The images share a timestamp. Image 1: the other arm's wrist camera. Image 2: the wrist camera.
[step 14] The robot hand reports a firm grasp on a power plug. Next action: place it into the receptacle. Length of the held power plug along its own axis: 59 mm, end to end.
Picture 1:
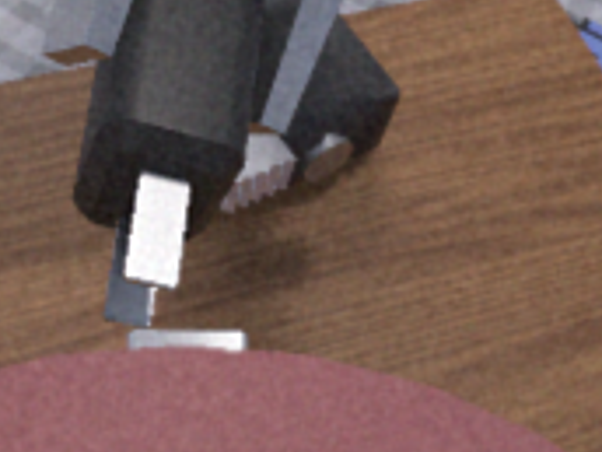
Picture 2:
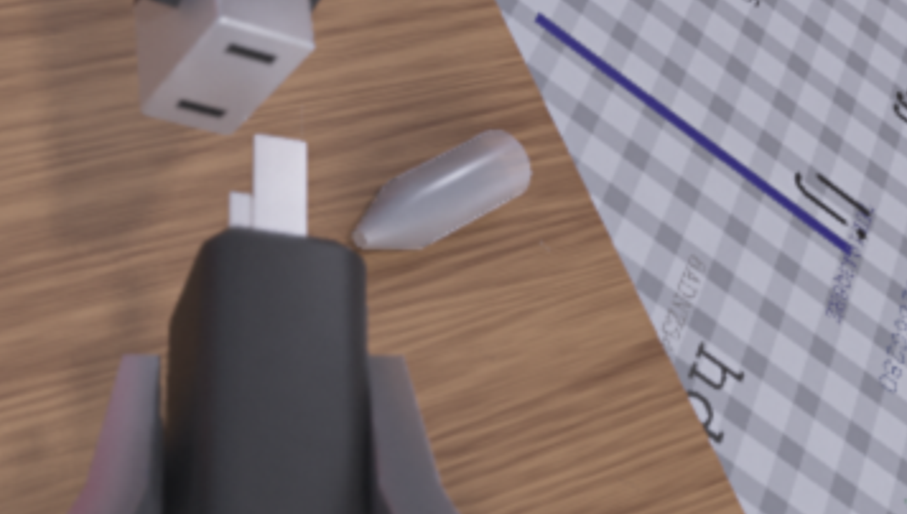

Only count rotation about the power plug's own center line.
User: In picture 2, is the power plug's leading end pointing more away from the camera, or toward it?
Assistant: away
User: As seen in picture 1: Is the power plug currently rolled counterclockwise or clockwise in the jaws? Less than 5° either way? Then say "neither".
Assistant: counterclockwise
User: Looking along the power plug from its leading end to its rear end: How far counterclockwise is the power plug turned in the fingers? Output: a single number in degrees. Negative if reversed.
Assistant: 14
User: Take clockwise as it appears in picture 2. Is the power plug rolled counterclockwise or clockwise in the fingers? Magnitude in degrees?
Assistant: 14° clockwise
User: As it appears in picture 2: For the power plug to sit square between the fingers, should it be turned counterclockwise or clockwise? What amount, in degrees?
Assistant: 14° counterclockwise
